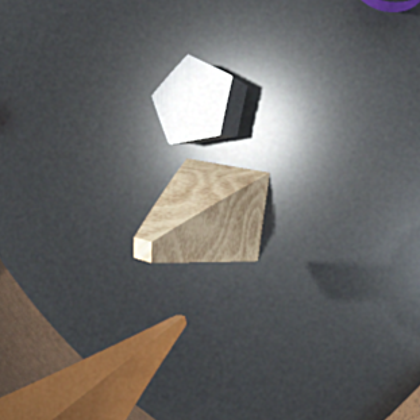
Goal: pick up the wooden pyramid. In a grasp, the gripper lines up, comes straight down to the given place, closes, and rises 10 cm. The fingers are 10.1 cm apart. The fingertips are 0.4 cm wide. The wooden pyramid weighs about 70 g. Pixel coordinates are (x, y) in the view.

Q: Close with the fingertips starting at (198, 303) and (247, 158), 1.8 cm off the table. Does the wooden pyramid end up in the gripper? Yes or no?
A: Yes
